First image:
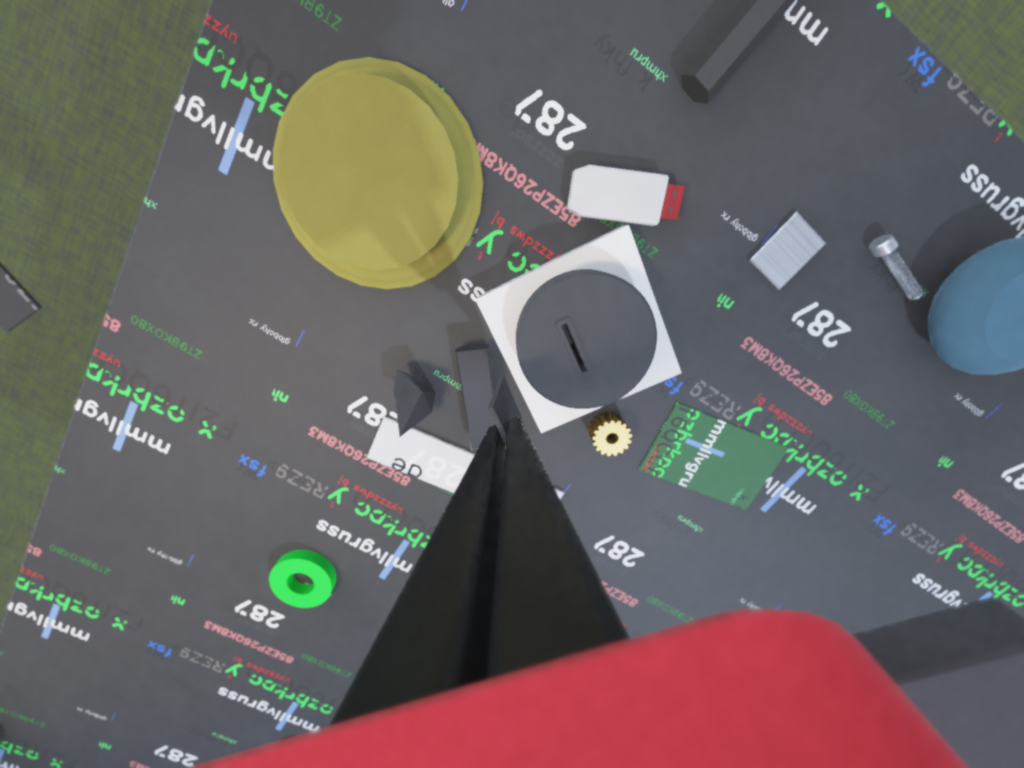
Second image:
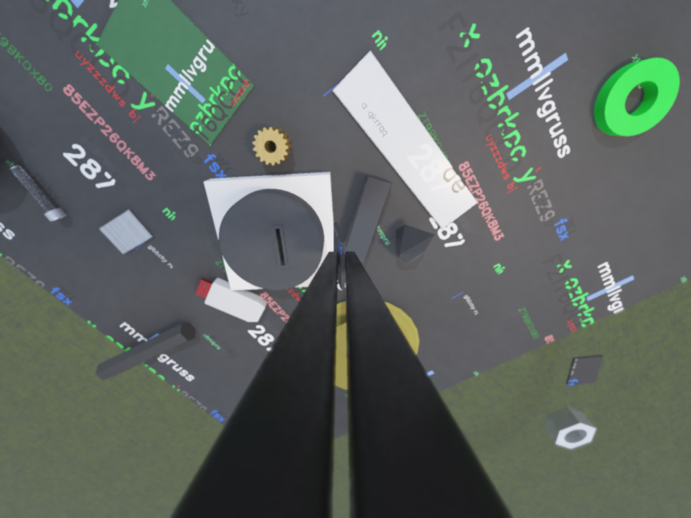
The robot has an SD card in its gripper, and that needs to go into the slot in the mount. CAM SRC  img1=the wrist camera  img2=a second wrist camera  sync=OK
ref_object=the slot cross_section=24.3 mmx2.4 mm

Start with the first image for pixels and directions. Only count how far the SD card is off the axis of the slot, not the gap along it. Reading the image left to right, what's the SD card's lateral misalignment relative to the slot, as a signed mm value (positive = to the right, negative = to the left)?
-33.0 mm
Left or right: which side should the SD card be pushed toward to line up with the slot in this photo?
right
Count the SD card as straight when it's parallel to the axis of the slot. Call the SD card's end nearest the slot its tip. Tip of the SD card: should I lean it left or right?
Left.
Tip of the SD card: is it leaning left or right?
Right.
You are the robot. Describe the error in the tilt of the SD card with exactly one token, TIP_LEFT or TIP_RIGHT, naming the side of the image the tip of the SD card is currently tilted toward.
TIP_RIGHT
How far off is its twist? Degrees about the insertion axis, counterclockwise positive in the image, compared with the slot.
-4
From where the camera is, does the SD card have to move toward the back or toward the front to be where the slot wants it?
front
